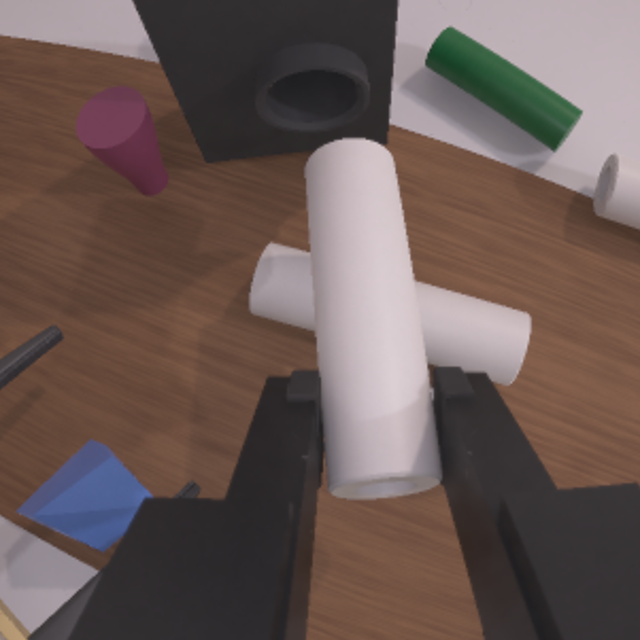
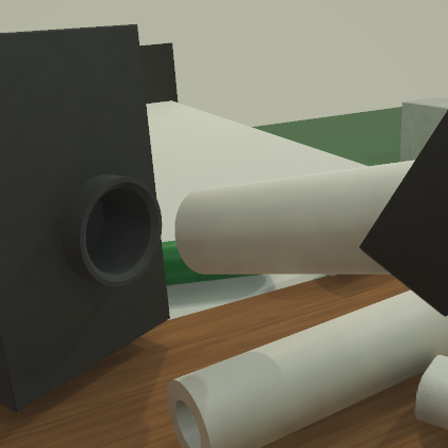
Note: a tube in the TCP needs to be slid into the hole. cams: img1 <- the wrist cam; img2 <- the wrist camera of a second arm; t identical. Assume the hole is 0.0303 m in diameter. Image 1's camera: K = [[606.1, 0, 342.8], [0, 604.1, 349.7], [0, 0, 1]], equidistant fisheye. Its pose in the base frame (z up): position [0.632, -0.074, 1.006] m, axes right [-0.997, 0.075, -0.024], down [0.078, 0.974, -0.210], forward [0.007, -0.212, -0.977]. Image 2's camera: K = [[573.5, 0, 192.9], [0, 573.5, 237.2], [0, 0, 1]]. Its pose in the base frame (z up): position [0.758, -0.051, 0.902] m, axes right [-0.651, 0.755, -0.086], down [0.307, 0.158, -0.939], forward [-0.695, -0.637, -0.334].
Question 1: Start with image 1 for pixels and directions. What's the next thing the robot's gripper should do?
Swing the tube's rear end 11.9° further from the camera, pivoting on its tip. Move the tube 9.5 mm to the left and 1.5 mm further from the camera. Then guide it straight in.
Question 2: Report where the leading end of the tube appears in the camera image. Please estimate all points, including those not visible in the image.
(349, 168)
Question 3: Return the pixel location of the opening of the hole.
(313, 102)
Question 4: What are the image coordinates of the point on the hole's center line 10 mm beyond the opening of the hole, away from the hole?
(315, 126)
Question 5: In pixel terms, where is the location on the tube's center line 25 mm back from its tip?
(357, 234)
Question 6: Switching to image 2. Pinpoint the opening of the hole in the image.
(124, 232)
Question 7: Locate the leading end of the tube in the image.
(204, 231)
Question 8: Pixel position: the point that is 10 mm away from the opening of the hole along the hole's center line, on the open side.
(145, 236)
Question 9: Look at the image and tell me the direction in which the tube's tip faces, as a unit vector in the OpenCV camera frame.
[-0.73, 0.04, 0.68]
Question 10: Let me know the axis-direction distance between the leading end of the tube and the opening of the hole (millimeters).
27.9 mm
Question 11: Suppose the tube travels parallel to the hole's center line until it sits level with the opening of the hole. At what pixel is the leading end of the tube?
(143, 220)
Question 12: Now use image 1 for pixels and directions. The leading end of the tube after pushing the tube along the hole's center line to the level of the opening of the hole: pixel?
(341, 96)
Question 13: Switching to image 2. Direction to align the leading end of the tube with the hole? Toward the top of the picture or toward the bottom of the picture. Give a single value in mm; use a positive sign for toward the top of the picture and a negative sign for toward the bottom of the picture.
-5.5
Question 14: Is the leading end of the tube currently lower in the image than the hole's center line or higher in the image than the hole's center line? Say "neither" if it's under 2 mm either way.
Higher
